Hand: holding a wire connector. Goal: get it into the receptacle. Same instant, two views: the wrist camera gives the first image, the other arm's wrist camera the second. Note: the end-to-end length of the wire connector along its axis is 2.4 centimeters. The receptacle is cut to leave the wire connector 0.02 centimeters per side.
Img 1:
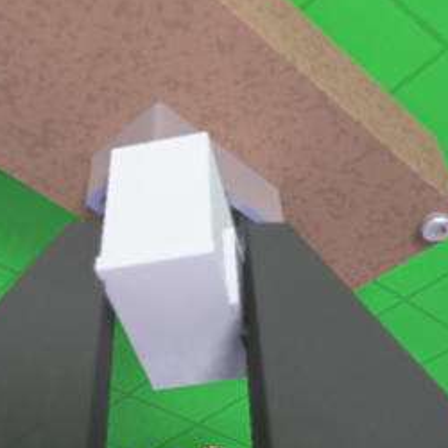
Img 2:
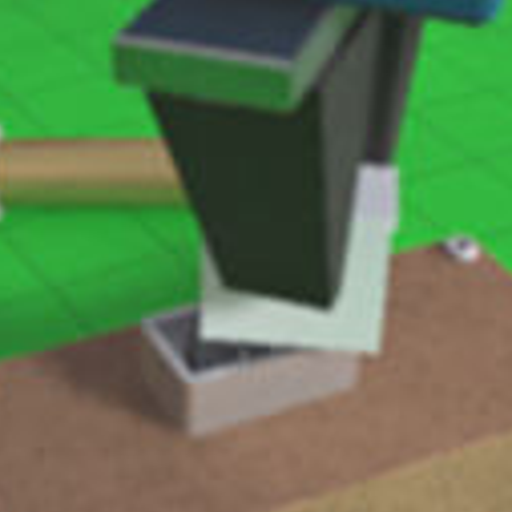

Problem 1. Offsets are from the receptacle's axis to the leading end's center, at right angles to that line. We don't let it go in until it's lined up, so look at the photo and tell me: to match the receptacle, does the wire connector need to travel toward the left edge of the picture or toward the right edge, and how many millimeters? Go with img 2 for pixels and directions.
Toward the left edge, 7 mm
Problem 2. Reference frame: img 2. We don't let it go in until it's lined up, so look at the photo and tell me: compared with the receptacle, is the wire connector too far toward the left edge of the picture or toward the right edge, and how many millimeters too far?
Toward the right edge, 7 mm
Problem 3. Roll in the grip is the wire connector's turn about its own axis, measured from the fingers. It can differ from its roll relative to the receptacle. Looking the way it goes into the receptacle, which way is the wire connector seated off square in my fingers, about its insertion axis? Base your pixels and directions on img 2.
Counterclockwise
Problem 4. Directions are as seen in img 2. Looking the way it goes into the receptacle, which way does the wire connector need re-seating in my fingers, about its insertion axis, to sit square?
Clockwise
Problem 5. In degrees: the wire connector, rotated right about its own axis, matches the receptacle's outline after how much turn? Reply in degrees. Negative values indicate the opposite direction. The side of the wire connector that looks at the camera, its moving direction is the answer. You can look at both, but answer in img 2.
33
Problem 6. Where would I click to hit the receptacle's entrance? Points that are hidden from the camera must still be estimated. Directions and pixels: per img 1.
(187, 219)
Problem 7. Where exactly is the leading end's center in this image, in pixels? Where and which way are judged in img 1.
(180, 202)
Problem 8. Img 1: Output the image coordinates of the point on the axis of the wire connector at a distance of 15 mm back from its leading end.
(180, 275)
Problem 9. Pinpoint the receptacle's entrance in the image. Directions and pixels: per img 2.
(250, 326)
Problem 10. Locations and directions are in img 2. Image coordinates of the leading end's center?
(292, 318)
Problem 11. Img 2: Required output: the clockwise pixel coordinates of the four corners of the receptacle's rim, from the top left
(151, 322), (302, 281), (349, 330), (192, 375)
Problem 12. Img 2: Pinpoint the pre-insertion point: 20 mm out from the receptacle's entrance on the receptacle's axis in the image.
(253, 218)
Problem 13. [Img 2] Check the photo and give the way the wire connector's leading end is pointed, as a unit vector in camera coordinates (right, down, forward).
[0.08, 0.73, 0.68]
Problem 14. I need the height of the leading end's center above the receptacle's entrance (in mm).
2
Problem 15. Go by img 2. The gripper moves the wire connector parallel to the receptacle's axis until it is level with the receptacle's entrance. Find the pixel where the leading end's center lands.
(292, 330)
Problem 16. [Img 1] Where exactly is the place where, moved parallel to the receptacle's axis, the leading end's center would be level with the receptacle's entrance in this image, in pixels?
(180, 191)
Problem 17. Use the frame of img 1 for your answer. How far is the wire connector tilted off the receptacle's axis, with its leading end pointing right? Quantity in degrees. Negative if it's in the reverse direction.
0
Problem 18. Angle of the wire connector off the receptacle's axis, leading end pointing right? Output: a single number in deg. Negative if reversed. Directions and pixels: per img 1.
0
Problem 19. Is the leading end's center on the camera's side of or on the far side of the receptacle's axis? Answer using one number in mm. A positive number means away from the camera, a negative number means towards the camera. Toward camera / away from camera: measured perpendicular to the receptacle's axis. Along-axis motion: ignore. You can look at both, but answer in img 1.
-7
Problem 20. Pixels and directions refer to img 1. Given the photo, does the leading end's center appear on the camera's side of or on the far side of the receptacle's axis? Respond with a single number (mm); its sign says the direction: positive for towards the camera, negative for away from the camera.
7
